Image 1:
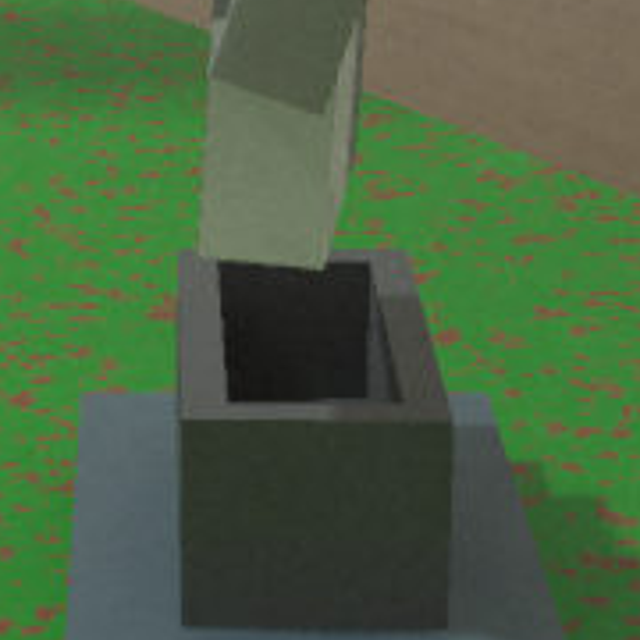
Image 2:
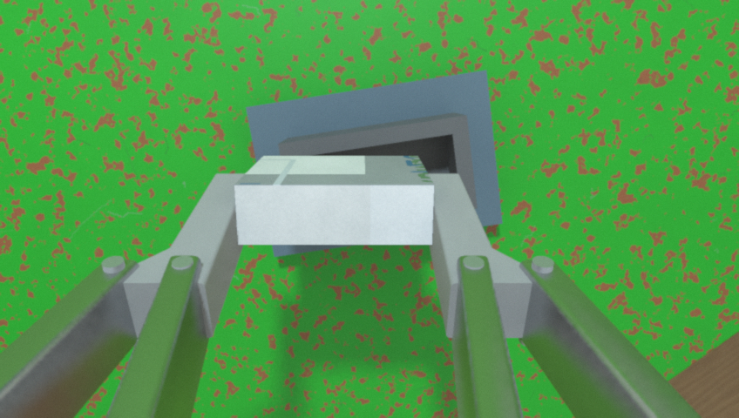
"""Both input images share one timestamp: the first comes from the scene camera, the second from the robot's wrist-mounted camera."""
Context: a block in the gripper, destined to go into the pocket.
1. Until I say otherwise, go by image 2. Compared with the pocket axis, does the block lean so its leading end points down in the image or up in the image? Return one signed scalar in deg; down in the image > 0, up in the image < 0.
-3
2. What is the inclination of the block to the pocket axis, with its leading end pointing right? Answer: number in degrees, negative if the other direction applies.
0
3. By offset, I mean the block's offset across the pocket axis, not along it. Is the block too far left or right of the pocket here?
left
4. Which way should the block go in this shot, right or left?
It should go right.
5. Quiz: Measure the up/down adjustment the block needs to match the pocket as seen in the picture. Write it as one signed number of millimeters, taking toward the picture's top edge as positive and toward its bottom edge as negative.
-2 mm
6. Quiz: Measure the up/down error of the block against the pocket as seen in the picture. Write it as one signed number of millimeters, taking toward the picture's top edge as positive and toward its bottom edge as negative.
+2 mm
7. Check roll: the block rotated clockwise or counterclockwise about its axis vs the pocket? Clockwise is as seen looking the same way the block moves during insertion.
clockwise
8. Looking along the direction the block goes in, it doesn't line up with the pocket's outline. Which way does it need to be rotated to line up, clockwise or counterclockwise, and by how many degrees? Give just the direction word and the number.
counterclockwise 9
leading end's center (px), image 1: (280, 203)
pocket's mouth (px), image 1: (304, 327)
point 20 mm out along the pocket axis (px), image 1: (306, 196)
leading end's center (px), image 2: (340, 179)
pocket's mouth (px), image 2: (378, 176)
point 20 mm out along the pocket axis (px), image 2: (380, 184)
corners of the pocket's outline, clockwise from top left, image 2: (296, 157), (452, 134), (459, 195), (307, 217)
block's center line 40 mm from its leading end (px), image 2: (335, 209)
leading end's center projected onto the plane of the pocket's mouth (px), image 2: (343, 170)
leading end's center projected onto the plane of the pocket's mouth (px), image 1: (278, 359)
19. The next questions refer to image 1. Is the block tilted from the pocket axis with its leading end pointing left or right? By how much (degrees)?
left, 3°
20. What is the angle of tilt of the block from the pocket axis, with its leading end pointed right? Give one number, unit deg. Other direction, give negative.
-3
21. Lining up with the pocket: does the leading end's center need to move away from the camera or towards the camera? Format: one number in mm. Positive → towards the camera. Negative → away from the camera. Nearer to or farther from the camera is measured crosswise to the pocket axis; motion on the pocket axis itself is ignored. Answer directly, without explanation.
-14
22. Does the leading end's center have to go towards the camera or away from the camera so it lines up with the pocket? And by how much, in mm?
away, 14 mm
